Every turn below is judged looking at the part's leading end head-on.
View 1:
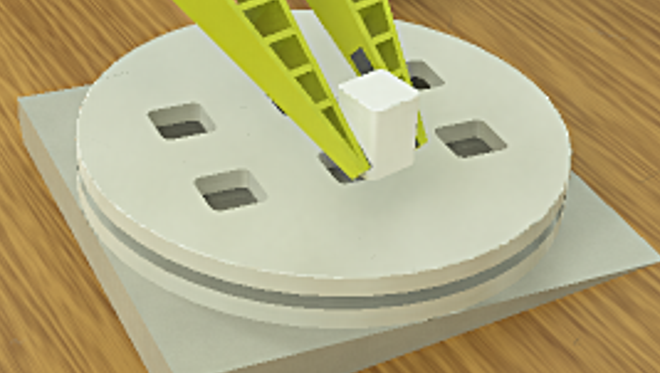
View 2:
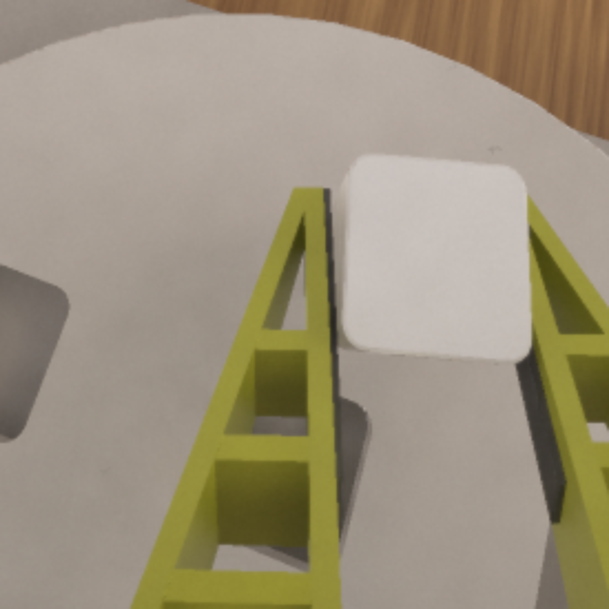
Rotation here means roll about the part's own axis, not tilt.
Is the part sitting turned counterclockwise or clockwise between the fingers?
counterclockwise
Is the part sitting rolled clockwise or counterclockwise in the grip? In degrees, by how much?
counterclockwise, 4°
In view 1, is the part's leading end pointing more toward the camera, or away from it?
away
